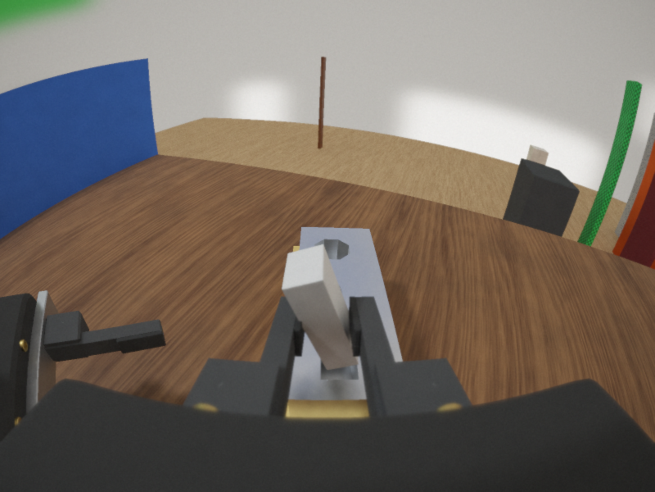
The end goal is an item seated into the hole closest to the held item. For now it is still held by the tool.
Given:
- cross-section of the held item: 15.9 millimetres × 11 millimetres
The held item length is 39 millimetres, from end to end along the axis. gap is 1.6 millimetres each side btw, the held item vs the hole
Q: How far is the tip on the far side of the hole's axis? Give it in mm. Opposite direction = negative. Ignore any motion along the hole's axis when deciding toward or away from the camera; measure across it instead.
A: -4.3

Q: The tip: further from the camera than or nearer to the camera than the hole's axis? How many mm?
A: 4.3 mm nearer

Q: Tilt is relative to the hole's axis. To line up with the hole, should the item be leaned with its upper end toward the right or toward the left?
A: Its upper end should be leaned toward the right.

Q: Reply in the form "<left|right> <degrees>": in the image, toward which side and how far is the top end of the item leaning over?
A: left 19

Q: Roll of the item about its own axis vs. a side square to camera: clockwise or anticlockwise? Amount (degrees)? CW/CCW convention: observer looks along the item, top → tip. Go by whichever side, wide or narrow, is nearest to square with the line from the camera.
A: 18° clockwise

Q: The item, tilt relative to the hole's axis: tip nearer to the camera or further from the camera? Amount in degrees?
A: 3° further

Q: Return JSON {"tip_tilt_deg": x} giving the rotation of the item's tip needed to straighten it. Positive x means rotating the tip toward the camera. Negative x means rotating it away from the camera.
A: {"tip_tilt_deg": 3}
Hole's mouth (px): (338, 359)
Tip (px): (341, 348)
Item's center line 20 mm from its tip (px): (324, 312)
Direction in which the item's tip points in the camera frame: [0.29, 0.79, 0.54]
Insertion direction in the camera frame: [-0.04, 0.83, 0.55]
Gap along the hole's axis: 12.7 mm
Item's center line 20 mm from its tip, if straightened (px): (346, 309)
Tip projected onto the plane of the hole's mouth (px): (339, 368)
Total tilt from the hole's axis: 20°
